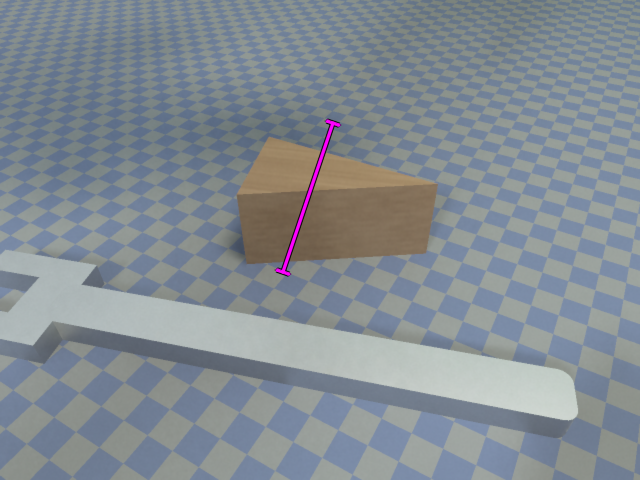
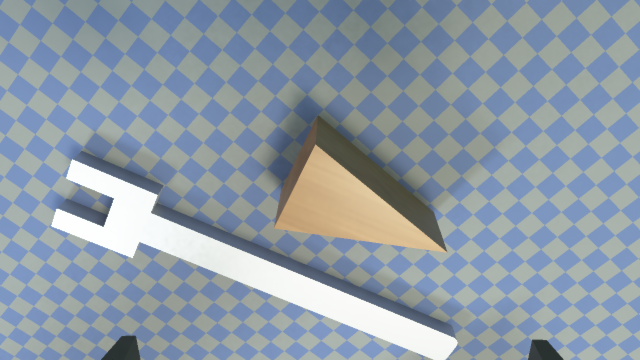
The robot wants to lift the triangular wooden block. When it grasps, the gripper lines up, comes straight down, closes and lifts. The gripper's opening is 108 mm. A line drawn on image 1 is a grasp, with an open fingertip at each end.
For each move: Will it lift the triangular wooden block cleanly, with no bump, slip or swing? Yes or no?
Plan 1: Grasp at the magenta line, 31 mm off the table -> Yes
